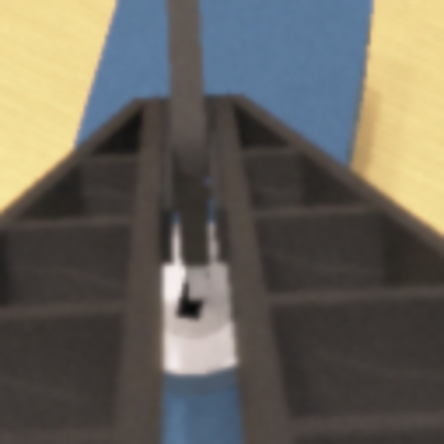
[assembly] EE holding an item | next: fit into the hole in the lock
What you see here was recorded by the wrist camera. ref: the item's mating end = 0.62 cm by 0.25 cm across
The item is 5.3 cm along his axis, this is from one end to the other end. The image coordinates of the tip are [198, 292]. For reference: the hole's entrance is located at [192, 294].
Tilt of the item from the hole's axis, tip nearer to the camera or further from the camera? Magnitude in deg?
1° further
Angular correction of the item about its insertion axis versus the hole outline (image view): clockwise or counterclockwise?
clockwise
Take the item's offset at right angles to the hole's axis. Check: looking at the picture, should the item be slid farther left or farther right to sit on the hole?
Farther left
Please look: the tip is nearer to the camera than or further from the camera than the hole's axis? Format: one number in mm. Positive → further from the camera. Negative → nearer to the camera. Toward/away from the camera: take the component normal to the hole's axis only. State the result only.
+0.1
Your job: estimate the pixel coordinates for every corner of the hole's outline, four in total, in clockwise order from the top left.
[186, 267], [210, 272], [199, 321], [174, 316]
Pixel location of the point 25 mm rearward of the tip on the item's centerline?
[193, 197]
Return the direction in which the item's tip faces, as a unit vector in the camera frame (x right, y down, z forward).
[0.02, 0.63, 0.78]
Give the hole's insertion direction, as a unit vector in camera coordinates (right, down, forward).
[0.01, 0.63, 0.77]
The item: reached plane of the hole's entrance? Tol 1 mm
Yes
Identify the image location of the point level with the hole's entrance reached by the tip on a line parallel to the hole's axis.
[198, 292]
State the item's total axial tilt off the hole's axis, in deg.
1
